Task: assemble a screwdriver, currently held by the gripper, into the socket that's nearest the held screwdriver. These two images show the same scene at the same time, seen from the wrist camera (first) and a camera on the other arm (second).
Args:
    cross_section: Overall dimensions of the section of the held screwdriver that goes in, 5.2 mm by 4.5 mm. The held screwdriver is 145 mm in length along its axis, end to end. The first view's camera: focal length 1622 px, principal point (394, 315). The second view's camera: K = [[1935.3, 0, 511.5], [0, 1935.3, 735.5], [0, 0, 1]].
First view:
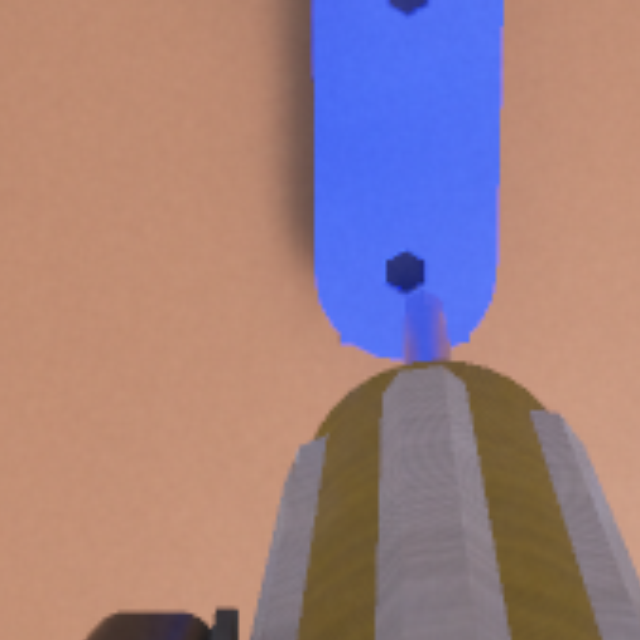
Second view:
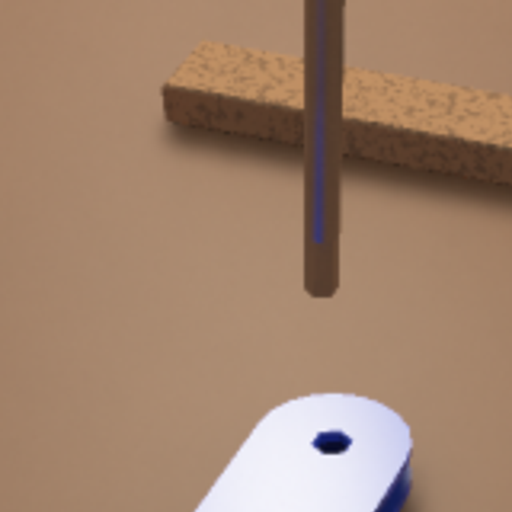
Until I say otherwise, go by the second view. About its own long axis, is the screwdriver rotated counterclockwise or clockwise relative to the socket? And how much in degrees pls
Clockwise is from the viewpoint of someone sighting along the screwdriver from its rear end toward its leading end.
0 deg
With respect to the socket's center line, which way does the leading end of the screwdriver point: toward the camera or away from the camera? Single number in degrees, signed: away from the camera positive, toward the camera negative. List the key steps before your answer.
If it were straight, the screwdriver would be seen about 56° from end-on
It's seen about 53° from end-on
Its rear end leans 56 - 53 = 3° toward the camera, so its leading end points away from the camera
Final answer: 3
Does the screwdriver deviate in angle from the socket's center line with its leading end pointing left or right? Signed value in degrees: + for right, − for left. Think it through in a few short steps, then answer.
Leading end at (321, 289)
30 mm back along its center line: (323, 107)
If it were straight, that would be at (311, 100)
The difference has a component of 11.5 px right
At about 7.42 px/mm, that's 11.5 / 7.42 = 1.5 mm
Its rear end leans asin(1.5 / 30) = 3° that way, so its leading end points left
Final answer: -3
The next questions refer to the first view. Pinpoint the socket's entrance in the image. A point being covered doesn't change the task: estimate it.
(405, 272)
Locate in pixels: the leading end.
(423, 309)
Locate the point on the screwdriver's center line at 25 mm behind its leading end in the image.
(427, 356)
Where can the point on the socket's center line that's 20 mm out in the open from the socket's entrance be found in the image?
(417, 304)
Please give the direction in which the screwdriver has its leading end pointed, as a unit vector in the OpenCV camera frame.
[0.00, -0.20, 0.98]
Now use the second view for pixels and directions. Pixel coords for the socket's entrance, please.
(332, 442)
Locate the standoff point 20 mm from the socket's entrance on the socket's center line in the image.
(327, 336)
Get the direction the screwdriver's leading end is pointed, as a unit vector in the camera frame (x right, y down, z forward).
[-0.08, 0.65, 0.76]
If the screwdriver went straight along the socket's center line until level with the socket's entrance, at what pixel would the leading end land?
(329, 447)
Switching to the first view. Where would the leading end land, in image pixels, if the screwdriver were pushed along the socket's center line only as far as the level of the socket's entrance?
(404, 262)
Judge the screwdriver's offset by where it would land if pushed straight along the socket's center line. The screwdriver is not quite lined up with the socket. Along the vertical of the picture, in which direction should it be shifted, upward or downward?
Downward
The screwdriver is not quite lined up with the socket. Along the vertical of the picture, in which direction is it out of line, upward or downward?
Upward
